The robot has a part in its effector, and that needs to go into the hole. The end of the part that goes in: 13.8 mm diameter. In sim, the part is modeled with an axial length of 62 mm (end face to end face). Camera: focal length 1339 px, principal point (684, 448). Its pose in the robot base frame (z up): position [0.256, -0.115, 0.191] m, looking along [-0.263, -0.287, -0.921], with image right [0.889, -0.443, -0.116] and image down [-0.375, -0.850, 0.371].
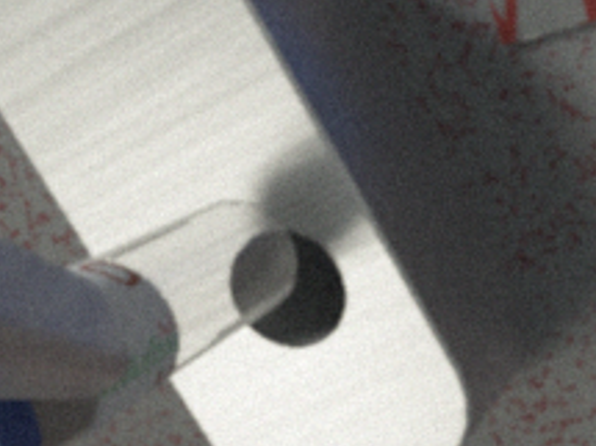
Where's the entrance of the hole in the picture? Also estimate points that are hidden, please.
(288, 290)

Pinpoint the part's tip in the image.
(243, 255)

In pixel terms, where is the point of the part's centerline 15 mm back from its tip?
(184, 288)

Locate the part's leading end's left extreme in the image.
(193, 253)

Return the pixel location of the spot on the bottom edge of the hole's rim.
(294, 349)

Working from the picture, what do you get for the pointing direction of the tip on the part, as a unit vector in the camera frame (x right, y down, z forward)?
[0.12, -0.37, 0.92]

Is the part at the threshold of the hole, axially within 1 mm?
no

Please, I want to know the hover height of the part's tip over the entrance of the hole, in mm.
8.1

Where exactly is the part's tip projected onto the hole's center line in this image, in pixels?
(261, 308)

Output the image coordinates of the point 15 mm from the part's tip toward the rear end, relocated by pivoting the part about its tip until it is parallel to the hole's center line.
(184, 288)

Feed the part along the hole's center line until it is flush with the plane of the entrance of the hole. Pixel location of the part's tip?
(270, 239)

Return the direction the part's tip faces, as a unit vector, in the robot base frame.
[0.00, 0.00, -1.00]

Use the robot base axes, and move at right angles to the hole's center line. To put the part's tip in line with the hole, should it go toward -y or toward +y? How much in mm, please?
6.4 mm -y

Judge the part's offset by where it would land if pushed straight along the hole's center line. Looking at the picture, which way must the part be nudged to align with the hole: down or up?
Down

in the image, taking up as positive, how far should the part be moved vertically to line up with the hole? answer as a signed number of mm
-6.4 mm

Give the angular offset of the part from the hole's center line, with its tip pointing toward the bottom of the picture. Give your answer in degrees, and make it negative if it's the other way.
0

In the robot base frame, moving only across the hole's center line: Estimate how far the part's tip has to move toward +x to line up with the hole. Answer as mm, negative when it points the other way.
-1.5
